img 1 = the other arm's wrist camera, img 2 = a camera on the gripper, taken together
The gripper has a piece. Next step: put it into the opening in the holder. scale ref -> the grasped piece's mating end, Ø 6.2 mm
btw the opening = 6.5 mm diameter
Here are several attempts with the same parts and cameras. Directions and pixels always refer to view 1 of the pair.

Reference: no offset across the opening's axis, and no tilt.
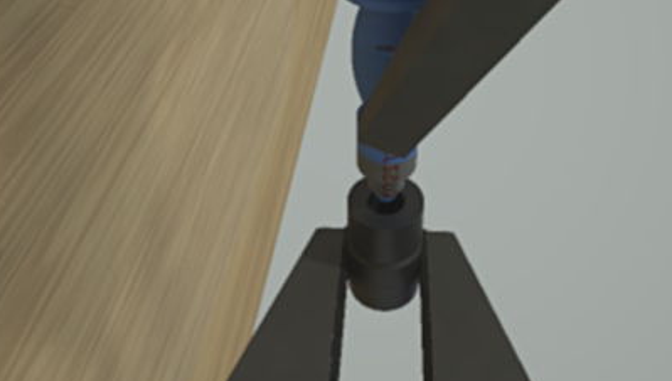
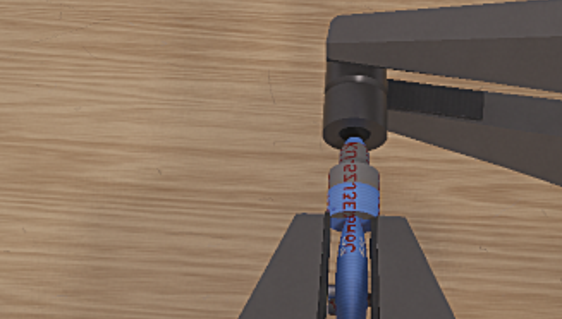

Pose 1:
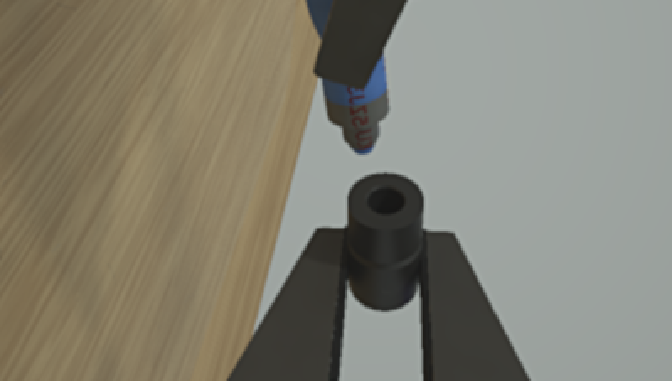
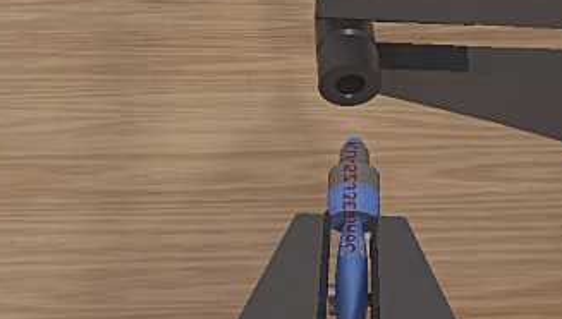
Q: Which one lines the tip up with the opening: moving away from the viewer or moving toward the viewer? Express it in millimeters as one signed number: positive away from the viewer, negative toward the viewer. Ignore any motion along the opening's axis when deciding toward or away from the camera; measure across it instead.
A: 0
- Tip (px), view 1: (363, 149)
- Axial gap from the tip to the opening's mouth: 12 mm

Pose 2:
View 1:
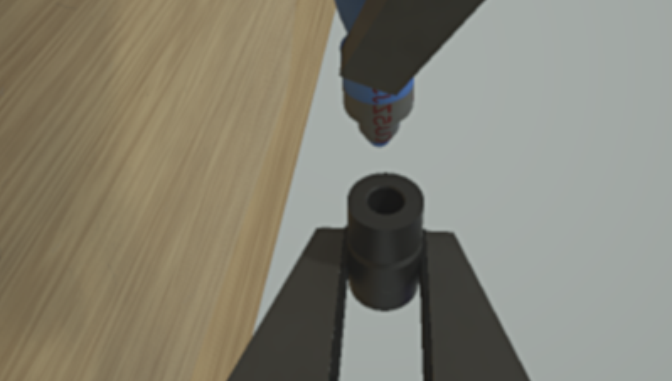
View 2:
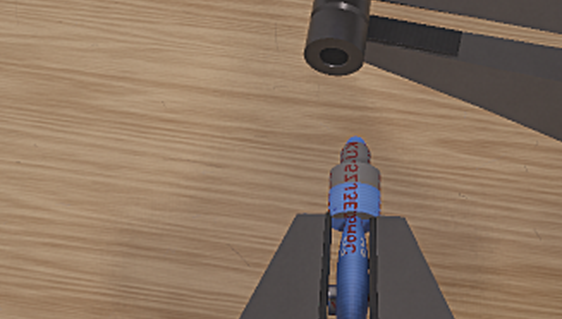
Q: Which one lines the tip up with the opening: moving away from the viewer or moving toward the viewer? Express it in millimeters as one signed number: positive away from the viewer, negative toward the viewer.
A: 7
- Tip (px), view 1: (379, 139)
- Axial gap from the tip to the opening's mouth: 20 mm

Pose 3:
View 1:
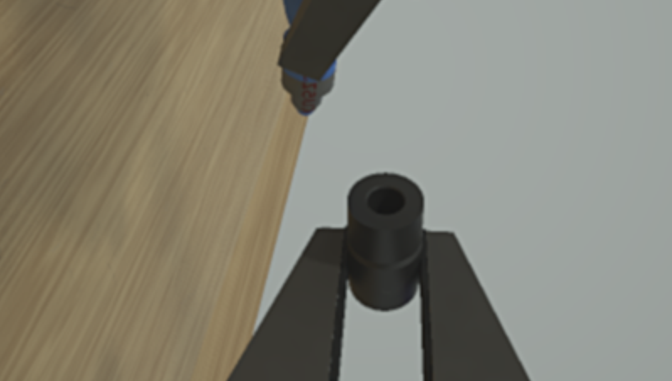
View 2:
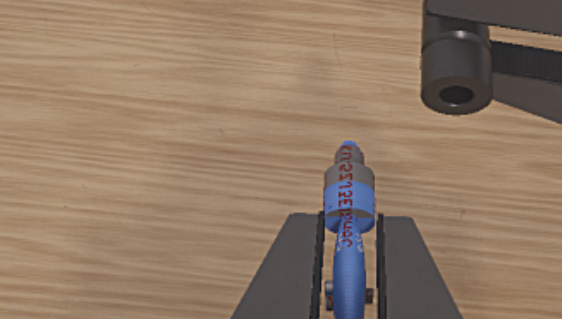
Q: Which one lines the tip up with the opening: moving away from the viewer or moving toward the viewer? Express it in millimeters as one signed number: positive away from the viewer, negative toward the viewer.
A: -22
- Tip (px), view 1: (305, 110)
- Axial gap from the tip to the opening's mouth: 3 mm
